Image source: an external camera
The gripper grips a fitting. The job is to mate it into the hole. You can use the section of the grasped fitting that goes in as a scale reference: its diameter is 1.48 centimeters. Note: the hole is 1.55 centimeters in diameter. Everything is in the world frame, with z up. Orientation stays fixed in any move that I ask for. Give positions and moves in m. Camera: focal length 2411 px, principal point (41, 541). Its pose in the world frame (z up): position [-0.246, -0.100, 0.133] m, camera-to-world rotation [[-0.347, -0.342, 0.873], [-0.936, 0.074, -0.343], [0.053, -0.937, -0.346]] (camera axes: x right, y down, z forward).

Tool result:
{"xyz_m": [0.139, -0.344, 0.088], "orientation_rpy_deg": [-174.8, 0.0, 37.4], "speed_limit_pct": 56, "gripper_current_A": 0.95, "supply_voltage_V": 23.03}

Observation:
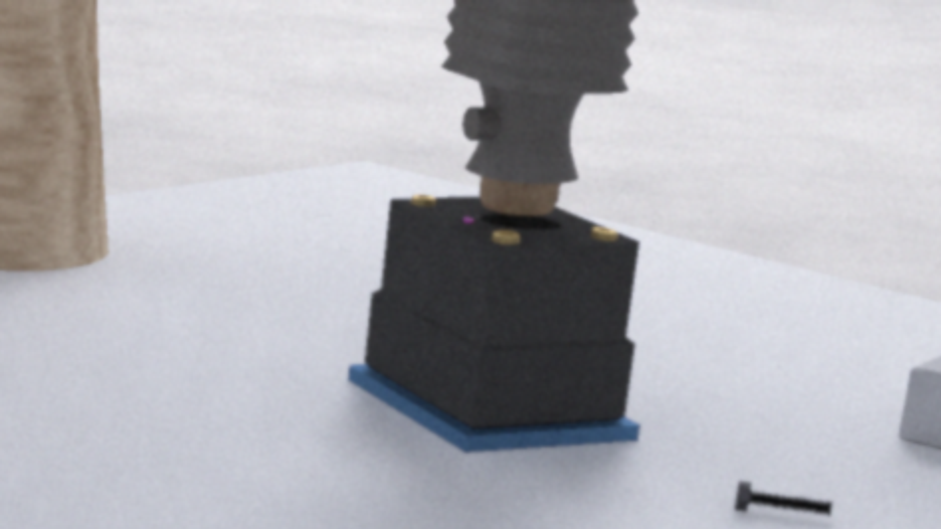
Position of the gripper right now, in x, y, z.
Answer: [0.139, -0.344, 0.088]
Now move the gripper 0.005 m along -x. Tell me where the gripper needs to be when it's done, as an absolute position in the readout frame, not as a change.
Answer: [0.134, -0.344, 0.088]
